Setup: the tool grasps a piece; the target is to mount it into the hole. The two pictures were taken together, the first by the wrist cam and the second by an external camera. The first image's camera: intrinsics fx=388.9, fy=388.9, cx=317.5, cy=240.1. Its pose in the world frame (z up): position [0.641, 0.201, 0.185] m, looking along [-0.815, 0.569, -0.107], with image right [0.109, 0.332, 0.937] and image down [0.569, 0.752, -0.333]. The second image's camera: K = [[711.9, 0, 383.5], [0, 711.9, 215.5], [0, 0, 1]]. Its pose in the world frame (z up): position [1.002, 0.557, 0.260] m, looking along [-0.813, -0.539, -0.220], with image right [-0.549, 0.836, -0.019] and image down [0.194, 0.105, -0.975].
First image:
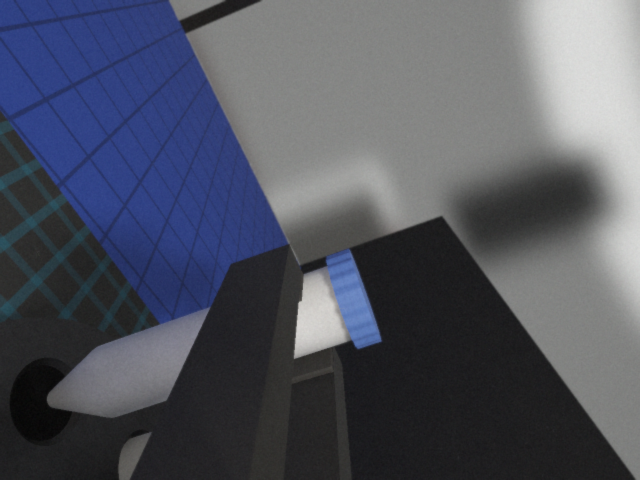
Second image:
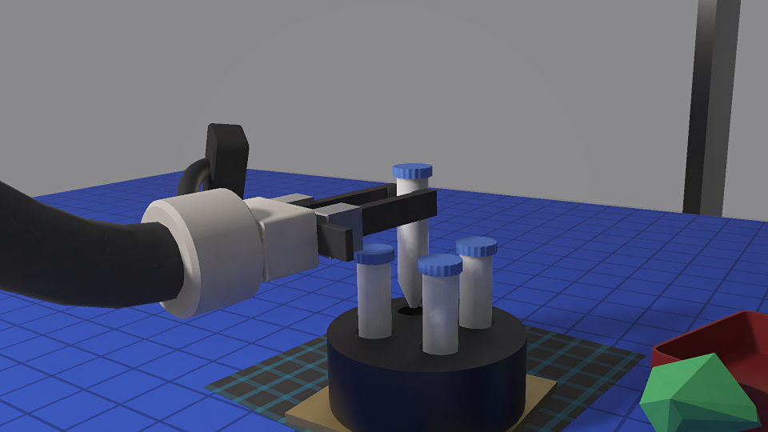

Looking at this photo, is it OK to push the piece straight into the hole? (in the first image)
Yes. It's lined up and straight, so guide it straight in.
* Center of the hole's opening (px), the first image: (49, 399)
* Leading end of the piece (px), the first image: (54, 398)
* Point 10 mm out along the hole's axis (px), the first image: (75, 391)
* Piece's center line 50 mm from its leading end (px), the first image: (189, 353)
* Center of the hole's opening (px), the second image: (413, 308)
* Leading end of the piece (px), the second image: (413, 306)
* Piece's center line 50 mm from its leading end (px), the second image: (413, 244)
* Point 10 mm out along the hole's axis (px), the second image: (413, 296)
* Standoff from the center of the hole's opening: 2 mm
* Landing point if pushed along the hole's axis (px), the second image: (413, 309)
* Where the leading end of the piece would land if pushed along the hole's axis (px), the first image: (49, 400)
